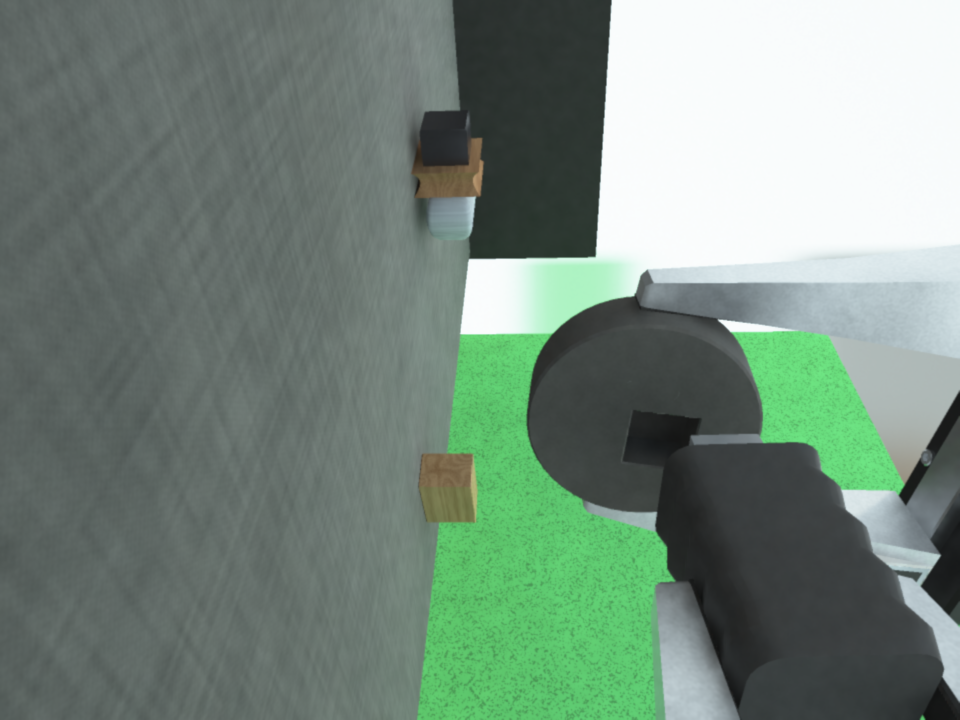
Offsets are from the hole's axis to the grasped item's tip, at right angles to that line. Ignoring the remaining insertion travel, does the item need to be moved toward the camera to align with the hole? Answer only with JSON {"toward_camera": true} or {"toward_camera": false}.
{"toward_camera": false}
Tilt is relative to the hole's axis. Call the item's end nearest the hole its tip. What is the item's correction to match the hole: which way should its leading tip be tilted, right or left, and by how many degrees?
Right, 8 degrees
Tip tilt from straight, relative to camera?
3° toward the camera.
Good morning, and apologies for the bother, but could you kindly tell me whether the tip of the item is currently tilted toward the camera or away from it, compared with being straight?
Toward
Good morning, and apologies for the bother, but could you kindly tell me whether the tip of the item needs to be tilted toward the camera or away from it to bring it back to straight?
Away
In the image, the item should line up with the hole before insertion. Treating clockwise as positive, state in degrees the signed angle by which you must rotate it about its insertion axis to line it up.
+5°
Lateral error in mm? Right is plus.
12.7 mm
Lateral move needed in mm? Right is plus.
-12.7 mm
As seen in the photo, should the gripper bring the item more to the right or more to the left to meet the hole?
It should bring it more to the left.
